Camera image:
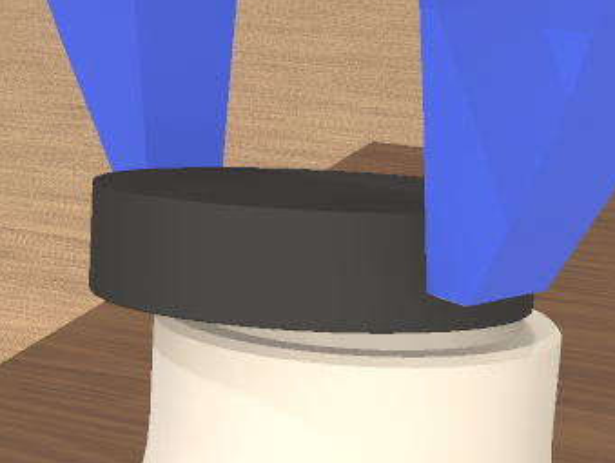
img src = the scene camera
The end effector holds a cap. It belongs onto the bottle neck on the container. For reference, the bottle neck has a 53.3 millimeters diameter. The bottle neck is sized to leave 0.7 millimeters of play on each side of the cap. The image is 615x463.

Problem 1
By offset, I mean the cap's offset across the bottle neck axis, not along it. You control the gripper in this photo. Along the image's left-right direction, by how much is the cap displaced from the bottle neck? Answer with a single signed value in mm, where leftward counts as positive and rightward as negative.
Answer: +6.3 mm
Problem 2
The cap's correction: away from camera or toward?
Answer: Away from the camera.
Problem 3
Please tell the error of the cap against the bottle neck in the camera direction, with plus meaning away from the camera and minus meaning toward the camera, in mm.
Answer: -2.5 mm
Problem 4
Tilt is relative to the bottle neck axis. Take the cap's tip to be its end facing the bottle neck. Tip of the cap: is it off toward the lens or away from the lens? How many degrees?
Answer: Toward the lens, 3°
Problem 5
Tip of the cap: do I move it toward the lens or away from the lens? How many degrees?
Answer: Away from the lens, 3°
